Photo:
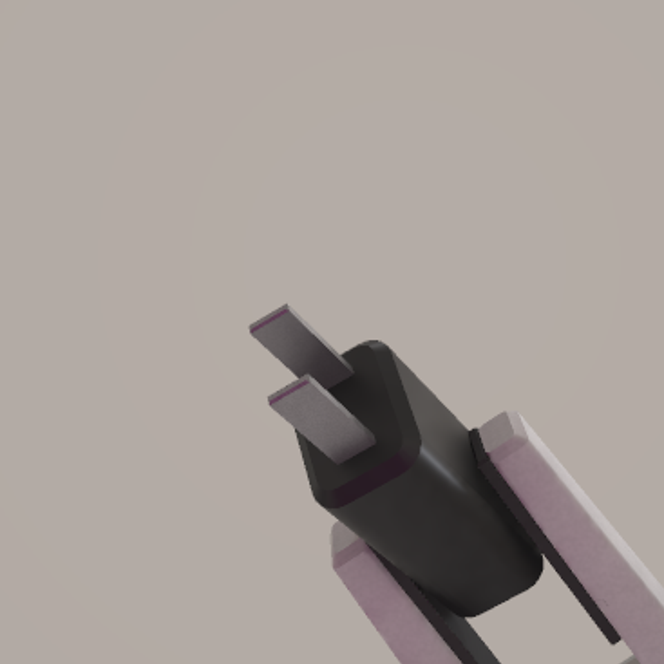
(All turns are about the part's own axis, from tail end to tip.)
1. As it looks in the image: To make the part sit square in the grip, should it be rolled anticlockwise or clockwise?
anticlockwise
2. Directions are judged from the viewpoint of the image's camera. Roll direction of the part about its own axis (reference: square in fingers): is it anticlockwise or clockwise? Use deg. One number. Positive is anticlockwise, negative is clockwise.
-6
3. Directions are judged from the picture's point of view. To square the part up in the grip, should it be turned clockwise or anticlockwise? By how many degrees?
anticlockwise, 6 degrees
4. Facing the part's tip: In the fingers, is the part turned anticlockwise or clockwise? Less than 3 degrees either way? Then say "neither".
clockwise
